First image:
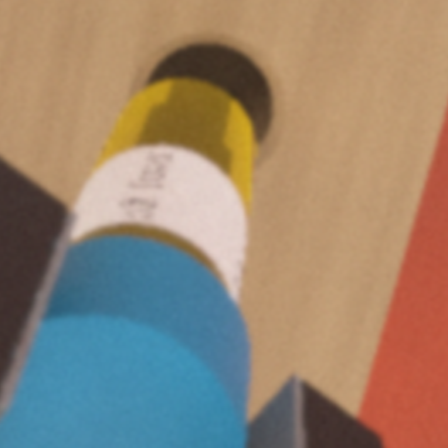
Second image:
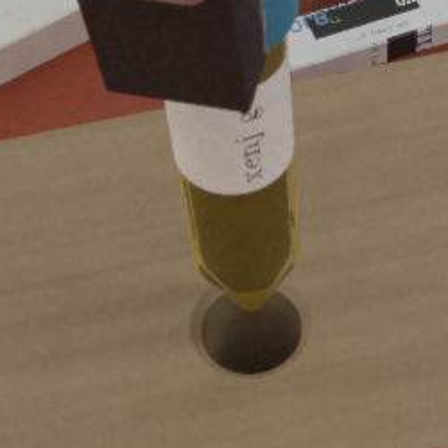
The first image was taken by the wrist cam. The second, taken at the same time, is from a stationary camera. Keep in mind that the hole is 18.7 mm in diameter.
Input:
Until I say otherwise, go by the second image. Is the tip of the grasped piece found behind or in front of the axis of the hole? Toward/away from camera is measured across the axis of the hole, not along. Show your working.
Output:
The second image: tip at (252, 300), hole at (250, 324)
The first image: tip at (194, 111), hole at (206, 110)
Let g be the gap along the axis, d the offset away from the second image's camera, and s the offset to the right in the second image
s ≈ 0.9 mm
In the second image it looks 4.1 mm out along the axis: 0.5 g + 0.86 d = 4.1
In the first image it looks -1.7 mm across the axis (right is positive): -0.99 d + 0.15 s = -1.7
Solving: g = 5.0 mm, d = 1.9 mm
Answer: Behind
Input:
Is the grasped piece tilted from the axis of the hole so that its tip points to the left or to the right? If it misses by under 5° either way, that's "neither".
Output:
neither
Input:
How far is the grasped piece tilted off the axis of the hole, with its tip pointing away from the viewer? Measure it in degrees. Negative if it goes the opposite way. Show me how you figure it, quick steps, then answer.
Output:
Tip at (252, 300)
50 mm back along its center line: (229, 113)
If it were straight, that would be at (226, 123)
The difference has a component of 9.2 px away from the viewer
At about 5.42 px/mm, that's 9.2 / 5.42 = 1.7 mm
Its rear end leans asin(1.7 / 50) = 2° that way, so its tip points toward the viewer
Answer: -2
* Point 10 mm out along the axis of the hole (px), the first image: (203, 133)
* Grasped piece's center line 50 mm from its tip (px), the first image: (152, 256)
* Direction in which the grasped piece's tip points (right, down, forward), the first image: [0.03, -0.27, 0.96]
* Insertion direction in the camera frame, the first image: [0.00, -0.29, 0.96]
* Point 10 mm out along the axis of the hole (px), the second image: (246, 295)
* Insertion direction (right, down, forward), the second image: [0.03, 0.48, 0.88]
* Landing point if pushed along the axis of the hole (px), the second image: (254, 315)
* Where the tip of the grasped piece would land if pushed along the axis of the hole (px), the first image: (196, 100)
